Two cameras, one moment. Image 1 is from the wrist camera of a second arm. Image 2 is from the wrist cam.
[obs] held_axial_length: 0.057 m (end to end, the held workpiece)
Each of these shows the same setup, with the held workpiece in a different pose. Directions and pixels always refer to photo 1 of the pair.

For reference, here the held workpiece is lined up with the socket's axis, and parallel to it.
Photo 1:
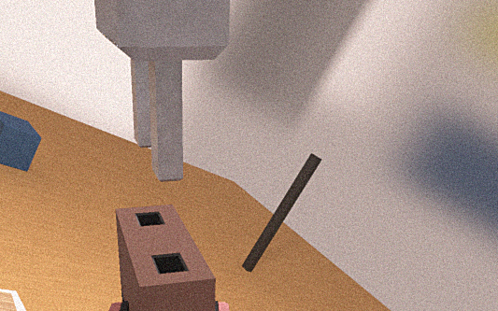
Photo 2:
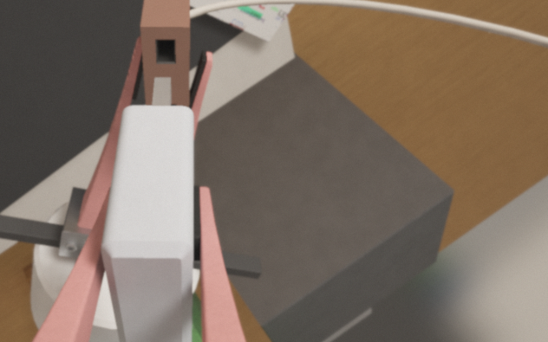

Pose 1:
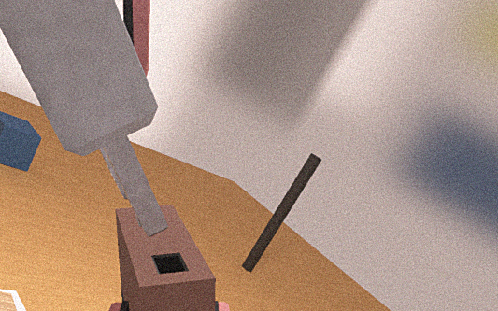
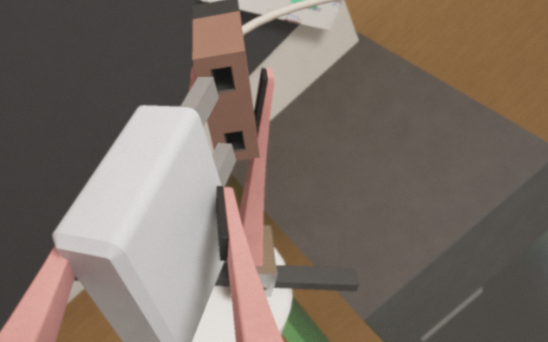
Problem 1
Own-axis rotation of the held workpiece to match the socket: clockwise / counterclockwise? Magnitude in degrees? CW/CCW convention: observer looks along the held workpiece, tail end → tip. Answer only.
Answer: Clockwise, 4°
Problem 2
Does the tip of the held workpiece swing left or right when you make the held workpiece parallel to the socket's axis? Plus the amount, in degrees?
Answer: Left, 21°
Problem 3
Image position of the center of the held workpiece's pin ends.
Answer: [142, 208]
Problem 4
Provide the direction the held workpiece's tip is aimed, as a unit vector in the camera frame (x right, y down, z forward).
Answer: [0.35, 0.79, 0.51]
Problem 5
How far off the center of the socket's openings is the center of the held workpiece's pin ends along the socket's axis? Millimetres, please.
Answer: 5.6 mm

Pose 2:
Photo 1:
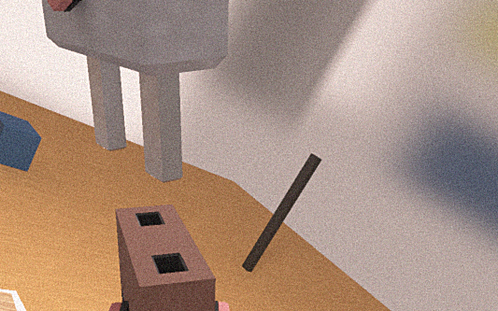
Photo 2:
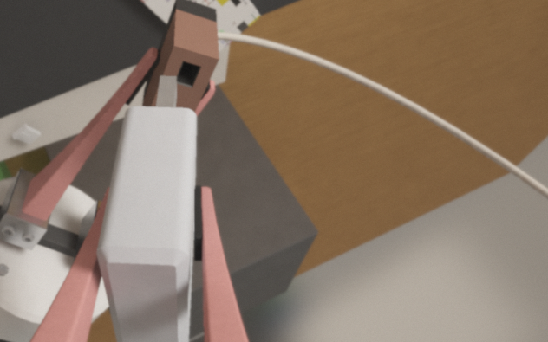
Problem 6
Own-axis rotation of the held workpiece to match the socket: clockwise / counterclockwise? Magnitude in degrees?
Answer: Clockwise, 19°
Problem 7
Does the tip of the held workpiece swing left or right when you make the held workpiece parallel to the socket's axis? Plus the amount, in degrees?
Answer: Left, 1°
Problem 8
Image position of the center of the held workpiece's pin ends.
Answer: [135, 160]
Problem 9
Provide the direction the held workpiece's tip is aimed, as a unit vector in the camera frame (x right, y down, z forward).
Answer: [0.01, 0.86, 0.51]
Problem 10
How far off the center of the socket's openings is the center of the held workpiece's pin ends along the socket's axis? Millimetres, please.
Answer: 14.2 mm
